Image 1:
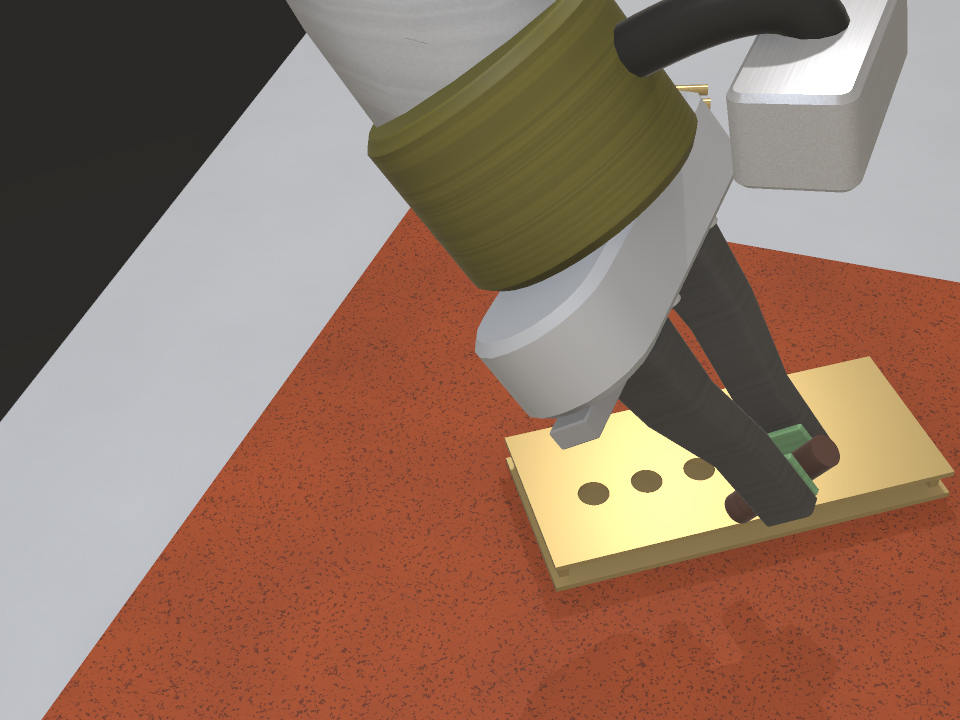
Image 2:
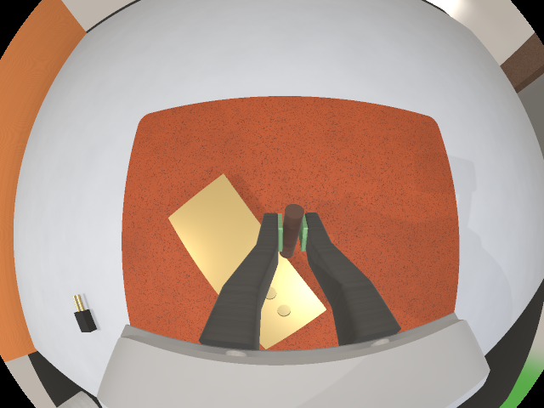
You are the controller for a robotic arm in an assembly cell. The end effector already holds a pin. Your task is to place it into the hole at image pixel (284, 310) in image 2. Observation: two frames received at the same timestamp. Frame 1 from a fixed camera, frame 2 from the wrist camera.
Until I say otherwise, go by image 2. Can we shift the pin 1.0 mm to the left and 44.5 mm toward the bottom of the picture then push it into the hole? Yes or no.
No. Swing the pin's tail end 3 degrees to the left and 34 degrees toward the bottom of the picture, pivoting on its leading end. Then make that move, and guide it straight in.

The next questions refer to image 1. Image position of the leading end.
(738, 508)

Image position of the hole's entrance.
(593, 493)

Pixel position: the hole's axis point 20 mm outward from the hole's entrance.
(593, 447)

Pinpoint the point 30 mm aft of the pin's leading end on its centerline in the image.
(802, 465)

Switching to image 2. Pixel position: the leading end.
(286, 251)

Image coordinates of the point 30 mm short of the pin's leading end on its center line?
(292, 223)

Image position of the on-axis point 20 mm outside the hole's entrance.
(285, 322)

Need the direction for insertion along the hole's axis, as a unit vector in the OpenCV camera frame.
[0.00, 0.15, 0.99]

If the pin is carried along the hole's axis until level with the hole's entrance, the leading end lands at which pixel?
(285, 250)

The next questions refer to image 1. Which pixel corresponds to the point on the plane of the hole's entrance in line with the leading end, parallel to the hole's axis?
(735, 532)
